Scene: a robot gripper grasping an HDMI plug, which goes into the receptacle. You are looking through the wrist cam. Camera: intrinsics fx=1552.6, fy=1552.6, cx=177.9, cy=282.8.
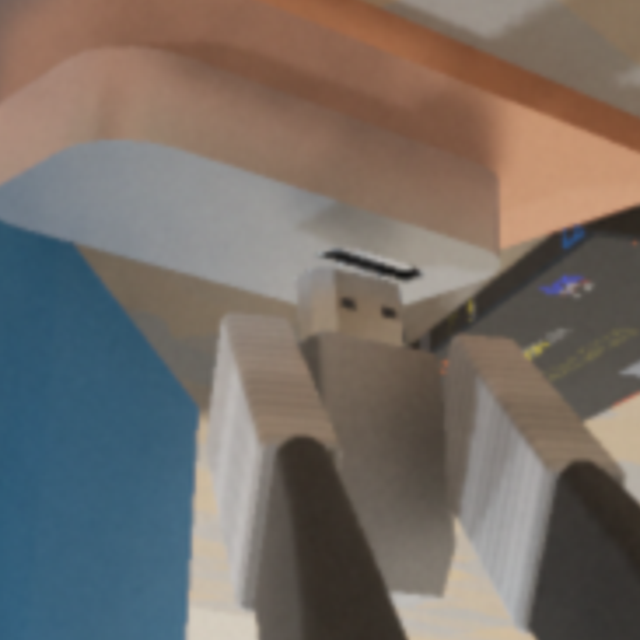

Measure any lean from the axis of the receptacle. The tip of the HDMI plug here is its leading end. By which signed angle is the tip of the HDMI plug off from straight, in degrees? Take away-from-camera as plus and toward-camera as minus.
+3°
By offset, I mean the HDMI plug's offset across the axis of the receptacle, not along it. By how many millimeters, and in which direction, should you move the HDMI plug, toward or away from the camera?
4.8 mm away from the camera
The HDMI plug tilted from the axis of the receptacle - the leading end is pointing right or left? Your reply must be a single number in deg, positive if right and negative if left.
-5
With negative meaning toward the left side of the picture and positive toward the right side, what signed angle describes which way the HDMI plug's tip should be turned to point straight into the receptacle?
+5°
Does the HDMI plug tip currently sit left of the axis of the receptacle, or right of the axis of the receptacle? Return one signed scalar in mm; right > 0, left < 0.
-2.5
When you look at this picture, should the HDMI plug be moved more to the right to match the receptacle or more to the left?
right
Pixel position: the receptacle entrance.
(375, 264)
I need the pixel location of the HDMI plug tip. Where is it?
(353, 280)
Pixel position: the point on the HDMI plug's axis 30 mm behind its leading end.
(372, 530)
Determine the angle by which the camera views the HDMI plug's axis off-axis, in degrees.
68 deg
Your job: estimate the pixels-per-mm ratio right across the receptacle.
8.3
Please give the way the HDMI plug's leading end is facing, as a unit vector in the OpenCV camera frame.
[-0.03, -0.93, 0.37]
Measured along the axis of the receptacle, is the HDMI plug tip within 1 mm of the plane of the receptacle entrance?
no
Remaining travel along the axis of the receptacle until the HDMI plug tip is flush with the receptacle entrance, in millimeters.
3.7 mm
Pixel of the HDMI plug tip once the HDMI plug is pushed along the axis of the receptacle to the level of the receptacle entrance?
(354, 250)
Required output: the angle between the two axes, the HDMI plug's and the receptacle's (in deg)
6 deg
